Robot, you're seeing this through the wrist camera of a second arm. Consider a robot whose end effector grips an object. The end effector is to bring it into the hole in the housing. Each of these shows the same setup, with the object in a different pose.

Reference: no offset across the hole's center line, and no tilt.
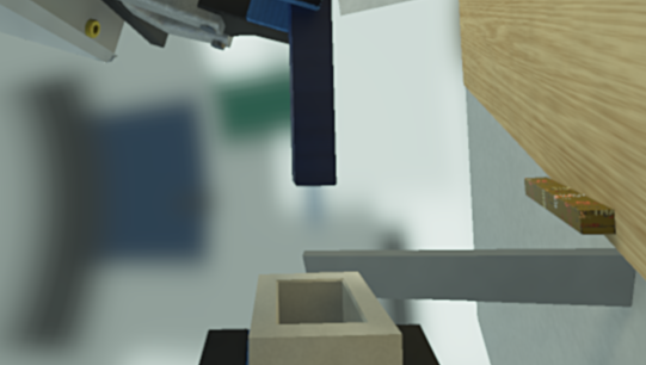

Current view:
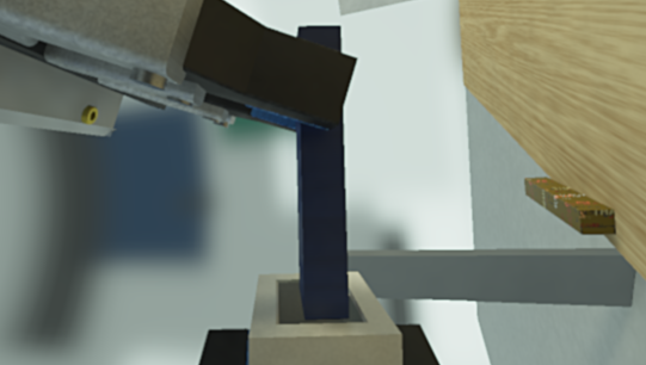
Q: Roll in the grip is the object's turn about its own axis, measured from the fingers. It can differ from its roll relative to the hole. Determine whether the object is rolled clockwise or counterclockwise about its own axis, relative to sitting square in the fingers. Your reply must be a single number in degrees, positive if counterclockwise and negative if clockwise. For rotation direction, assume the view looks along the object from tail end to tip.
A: 0

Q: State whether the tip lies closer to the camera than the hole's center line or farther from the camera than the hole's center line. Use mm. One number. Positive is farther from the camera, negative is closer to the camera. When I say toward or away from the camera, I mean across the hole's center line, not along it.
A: -3.3
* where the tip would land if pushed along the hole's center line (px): (321, 304)

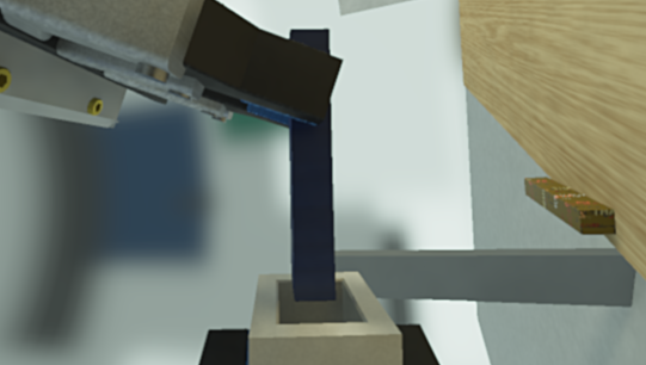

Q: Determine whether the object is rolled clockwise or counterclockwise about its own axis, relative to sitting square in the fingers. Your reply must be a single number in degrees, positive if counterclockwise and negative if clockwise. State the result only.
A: 0

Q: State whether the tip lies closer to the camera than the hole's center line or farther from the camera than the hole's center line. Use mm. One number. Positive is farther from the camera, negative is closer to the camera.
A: 1.8
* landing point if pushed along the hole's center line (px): (311, 294)

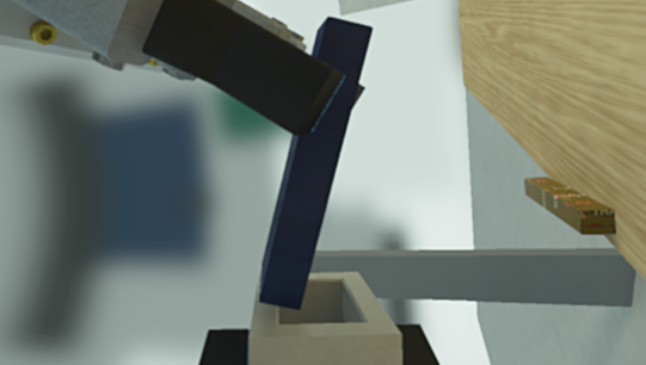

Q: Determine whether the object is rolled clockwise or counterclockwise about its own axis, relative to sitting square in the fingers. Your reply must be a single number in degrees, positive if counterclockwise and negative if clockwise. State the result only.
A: 22

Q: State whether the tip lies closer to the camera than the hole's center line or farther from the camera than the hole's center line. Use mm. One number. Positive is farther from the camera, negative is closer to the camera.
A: 0.2
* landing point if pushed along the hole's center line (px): (279, 297)

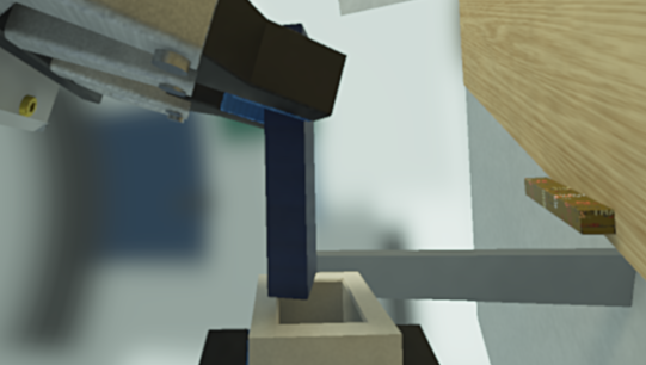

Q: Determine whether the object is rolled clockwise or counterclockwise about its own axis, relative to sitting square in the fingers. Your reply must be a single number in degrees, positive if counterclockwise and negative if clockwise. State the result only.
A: -28

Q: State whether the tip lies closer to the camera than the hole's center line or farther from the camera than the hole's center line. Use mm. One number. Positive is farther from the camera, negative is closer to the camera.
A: 1.9
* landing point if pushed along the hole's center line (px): (294, 294)

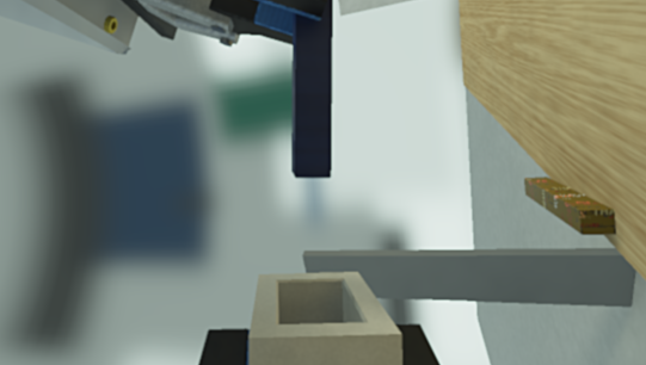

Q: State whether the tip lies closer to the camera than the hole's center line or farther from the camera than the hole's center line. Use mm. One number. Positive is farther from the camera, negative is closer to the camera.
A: 9.5
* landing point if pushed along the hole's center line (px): (312, 282)
